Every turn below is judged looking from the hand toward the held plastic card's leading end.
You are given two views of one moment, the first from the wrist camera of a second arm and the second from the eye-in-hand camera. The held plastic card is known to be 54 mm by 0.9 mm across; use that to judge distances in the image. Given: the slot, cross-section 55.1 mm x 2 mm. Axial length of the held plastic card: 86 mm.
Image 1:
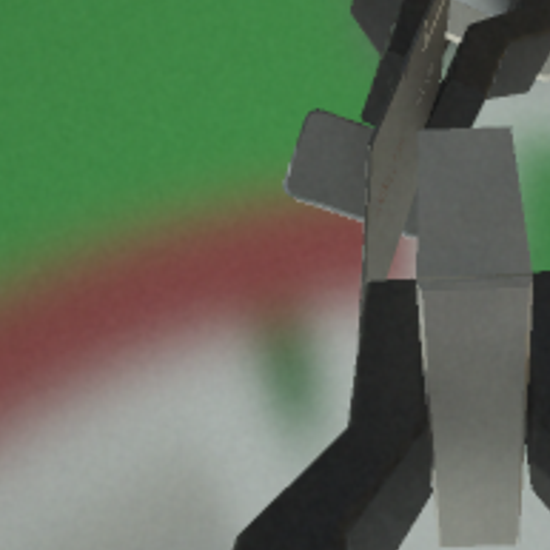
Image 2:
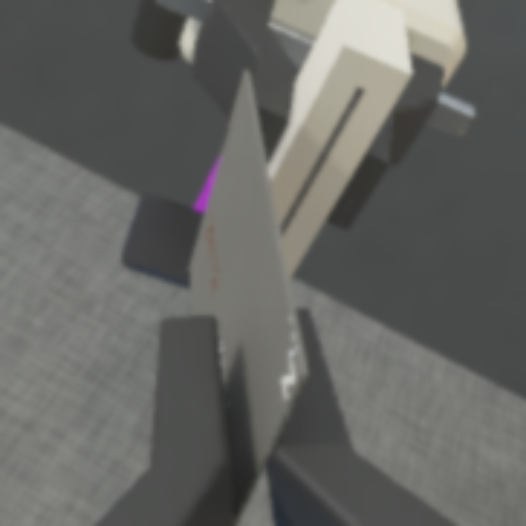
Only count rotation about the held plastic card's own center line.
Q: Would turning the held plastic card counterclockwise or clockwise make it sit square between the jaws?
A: counterclockwise
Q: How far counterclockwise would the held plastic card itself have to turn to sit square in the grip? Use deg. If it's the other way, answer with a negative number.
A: 16.1
